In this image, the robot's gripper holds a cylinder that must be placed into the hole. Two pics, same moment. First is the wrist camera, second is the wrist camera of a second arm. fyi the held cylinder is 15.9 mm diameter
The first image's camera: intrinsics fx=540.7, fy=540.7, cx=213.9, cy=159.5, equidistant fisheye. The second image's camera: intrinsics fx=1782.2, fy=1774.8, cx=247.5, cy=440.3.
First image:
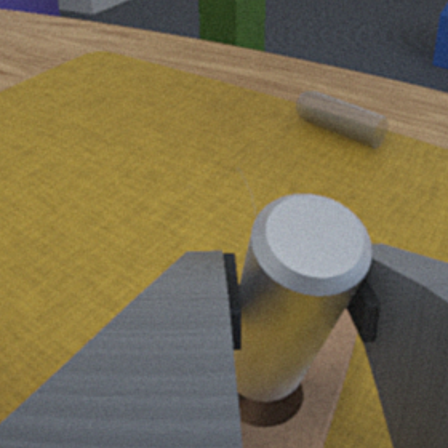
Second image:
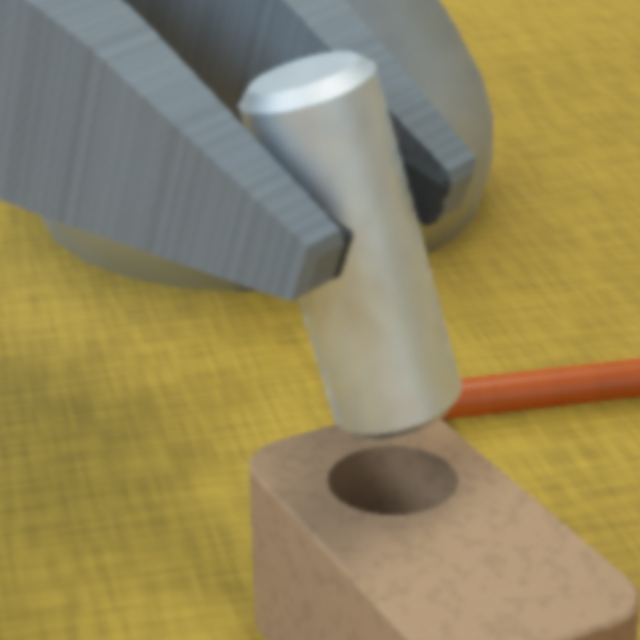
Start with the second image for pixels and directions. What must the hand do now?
Tilt the cylinder's upper end 14.9 deg to the right and 4.1 deg toward the viewer, pivoting on its tip. Move the cylinder 1.0 mm to the left. Then slide it straight in.
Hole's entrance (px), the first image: (264, 393)
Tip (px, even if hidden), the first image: (262, 365)
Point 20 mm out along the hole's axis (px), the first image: (269, 333)
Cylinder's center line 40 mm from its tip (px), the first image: (309, 250)
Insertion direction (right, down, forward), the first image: [0.02, 0.85, 0.53]
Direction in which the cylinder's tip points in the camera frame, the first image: [-0.08, 0.69, 0.72]
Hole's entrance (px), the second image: (392, 479)
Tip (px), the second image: (401, 413)
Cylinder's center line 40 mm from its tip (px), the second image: (311, 102)
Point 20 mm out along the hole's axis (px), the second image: (393, 336)
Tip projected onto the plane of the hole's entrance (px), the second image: (400, 478)
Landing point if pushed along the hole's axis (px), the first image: (260, 391)
